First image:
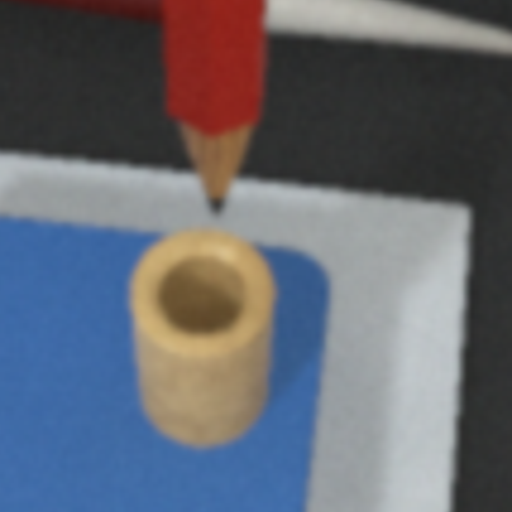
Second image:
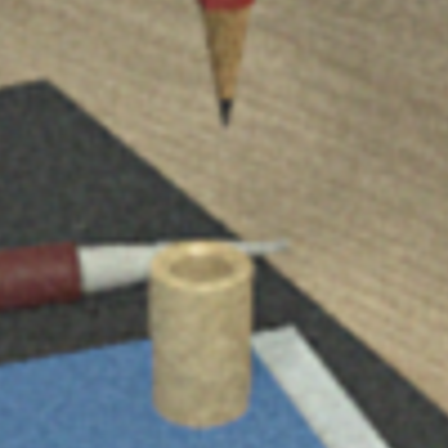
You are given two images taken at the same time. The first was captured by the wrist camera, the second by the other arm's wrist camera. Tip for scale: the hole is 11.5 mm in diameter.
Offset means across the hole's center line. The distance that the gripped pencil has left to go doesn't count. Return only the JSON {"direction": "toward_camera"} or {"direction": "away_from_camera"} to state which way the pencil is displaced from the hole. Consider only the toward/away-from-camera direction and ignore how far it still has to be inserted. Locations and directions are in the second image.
{"direction": "toward_camera"}

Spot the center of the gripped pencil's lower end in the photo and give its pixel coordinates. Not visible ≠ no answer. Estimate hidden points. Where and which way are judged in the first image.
(216, 212)

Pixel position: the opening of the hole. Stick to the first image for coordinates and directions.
(202, 289)

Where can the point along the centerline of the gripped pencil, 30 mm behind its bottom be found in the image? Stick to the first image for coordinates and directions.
(216, 46)

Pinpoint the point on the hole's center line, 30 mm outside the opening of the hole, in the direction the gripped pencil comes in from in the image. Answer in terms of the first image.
(200, 160)

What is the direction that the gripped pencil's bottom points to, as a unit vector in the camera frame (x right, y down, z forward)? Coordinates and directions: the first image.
[0.00, 0.47, 0.88]

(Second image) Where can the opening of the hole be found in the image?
(200, 263)

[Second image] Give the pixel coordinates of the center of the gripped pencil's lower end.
(225, 126)

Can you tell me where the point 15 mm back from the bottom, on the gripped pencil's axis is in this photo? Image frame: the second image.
(225, 42)

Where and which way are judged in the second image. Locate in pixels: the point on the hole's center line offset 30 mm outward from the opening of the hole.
(200, 109)

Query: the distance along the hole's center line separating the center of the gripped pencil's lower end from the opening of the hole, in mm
28.7 mm

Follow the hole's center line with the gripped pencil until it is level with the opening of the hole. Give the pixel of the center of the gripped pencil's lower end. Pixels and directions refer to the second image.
(225, 275)

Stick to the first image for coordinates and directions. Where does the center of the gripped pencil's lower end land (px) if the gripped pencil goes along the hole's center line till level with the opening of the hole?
(216, 331)
